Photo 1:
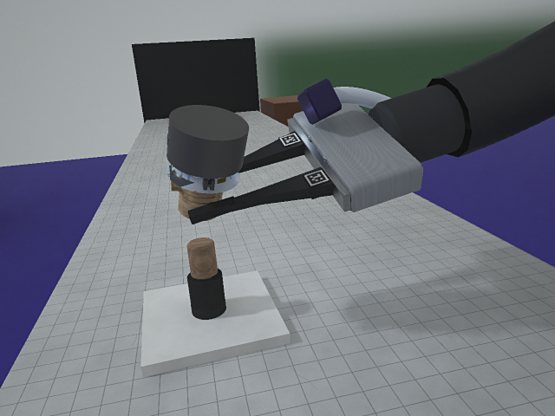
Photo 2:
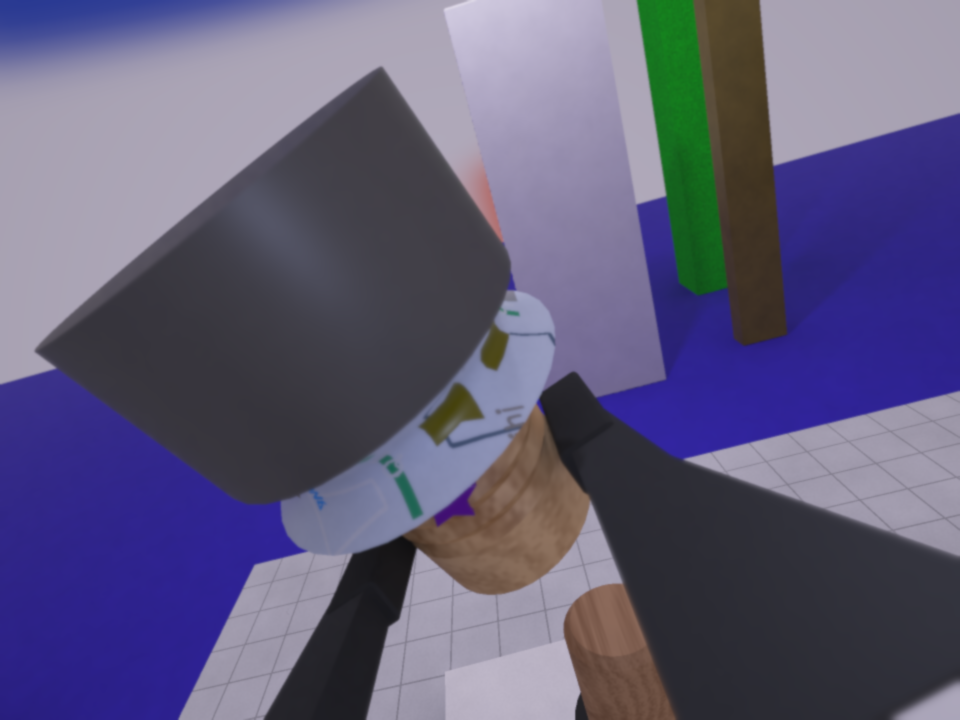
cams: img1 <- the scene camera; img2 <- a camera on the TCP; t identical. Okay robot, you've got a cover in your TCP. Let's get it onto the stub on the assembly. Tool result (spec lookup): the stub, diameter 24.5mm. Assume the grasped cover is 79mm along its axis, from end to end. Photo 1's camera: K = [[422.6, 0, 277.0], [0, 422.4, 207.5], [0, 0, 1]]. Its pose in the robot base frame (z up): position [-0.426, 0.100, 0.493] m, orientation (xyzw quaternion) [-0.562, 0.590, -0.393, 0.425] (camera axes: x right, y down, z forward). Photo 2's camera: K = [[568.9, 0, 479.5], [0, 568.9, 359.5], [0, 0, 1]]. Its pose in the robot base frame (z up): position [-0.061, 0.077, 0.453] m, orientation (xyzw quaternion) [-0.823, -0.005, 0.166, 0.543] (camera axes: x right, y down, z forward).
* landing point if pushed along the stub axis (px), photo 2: (553, 640)
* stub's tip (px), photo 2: (613, 617)
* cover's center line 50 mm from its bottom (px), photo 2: (354, 345)
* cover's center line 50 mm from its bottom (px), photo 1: (205, 156)
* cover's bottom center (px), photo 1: (199, 208)
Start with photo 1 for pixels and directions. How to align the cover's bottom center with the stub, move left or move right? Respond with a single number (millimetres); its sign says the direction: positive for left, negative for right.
2.7
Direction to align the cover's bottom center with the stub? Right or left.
left
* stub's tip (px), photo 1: (200, 242)
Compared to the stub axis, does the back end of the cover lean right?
yes
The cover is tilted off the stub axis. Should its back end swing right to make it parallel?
no
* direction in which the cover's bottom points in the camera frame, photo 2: [0.55, 0.68, 0.49]
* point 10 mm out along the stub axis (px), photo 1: (199, 231)
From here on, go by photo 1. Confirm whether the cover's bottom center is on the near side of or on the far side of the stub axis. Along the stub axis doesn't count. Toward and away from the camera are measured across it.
near side
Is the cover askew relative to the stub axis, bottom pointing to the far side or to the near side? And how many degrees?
far side, 19°
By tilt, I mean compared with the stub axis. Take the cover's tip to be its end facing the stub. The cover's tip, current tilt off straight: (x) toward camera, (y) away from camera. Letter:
y
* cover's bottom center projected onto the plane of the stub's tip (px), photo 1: (204, 248)
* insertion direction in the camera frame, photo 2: [0.27, 0.90, 0.36]
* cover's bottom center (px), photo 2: (514, 513)
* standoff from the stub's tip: 36.3 mm
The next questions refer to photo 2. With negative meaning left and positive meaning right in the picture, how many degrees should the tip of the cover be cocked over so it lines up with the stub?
-19°
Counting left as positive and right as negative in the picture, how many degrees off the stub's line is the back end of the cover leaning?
19°
